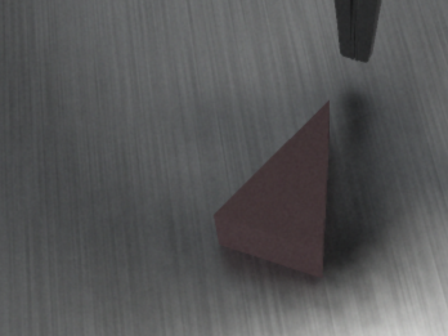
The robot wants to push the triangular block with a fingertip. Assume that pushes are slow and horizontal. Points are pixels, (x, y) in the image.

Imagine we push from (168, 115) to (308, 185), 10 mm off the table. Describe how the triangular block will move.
It slides, and turns clockwise by about 35° (seen from above).

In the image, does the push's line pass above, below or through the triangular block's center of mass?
Above it

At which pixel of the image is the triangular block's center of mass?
(290, 200)

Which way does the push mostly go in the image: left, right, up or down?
right
